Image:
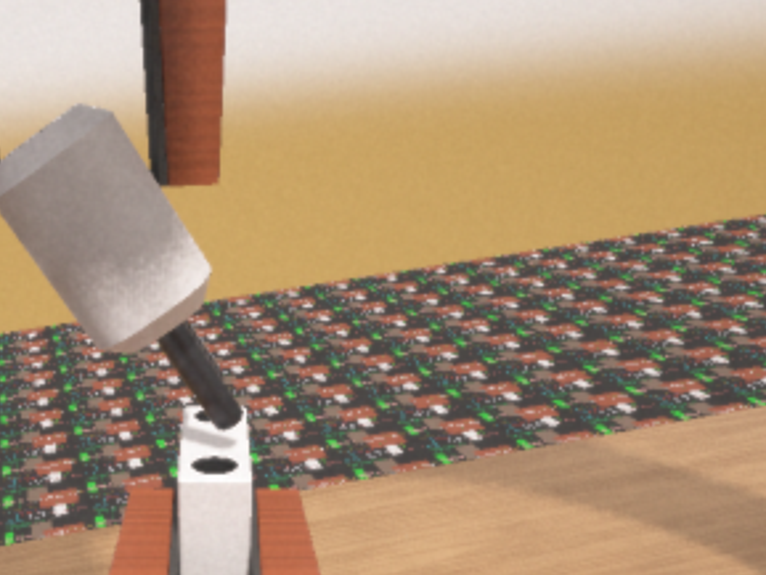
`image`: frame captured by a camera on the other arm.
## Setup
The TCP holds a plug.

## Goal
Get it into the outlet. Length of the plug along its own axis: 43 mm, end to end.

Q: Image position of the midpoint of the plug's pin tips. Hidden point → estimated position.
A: (222, 403)
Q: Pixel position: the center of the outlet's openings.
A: (214, 439)
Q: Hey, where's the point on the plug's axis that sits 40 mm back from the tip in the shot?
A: (52, 150)
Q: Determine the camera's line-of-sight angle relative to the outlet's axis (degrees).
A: 68.8°
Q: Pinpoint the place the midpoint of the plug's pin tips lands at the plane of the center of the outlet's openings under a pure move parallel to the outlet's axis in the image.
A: (222, 426)
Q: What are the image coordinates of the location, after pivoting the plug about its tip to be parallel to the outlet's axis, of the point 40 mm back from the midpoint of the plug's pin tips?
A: (223, 94)
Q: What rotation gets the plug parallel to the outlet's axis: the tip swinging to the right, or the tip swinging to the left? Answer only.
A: left
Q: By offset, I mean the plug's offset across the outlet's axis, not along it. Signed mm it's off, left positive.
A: -1.1 mm
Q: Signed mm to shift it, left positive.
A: 1.1 mm
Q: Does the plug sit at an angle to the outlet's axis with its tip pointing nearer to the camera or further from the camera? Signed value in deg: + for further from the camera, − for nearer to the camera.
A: 2.1
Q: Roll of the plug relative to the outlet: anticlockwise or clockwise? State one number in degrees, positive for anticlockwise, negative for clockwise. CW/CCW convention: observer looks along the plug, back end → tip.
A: 8.3
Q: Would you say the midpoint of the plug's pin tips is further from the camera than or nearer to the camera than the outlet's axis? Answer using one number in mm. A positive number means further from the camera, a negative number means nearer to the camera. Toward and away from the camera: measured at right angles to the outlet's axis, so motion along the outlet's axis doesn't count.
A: 5.0
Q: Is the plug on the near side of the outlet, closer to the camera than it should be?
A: No
